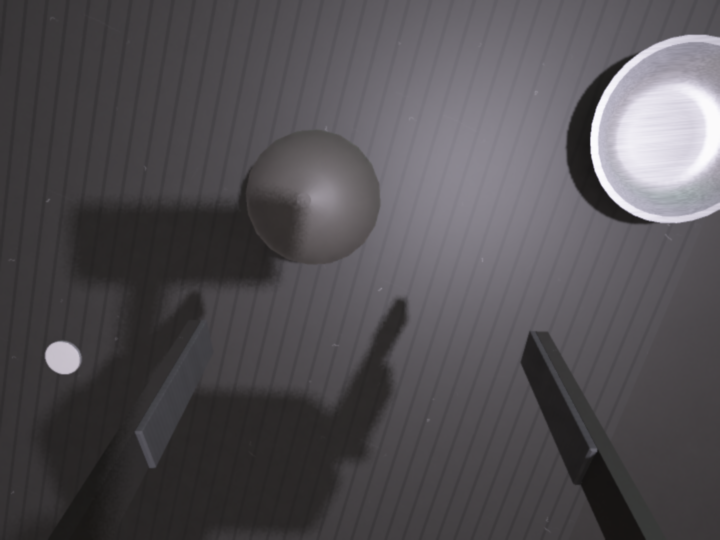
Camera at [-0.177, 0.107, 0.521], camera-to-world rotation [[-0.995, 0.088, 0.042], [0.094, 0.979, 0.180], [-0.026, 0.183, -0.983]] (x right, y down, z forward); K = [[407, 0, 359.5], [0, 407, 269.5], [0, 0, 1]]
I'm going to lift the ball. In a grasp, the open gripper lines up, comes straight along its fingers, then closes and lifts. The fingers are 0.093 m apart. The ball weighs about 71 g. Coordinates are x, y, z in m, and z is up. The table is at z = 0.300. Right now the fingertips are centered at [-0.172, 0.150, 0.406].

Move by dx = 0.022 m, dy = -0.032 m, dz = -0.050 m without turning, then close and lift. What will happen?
It slips out of the fingers as they lift.

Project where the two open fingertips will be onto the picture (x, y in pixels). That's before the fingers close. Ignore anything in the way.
[192, 223] and [420, 229]

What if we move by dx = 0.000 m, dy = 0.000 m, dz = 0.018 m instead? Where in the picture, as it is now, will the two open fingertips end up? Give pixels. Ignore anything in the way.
[182, 360] and [551, 373]

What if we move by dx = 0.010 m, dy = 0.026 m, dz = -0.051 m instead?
[243, 355] and [458, 362]
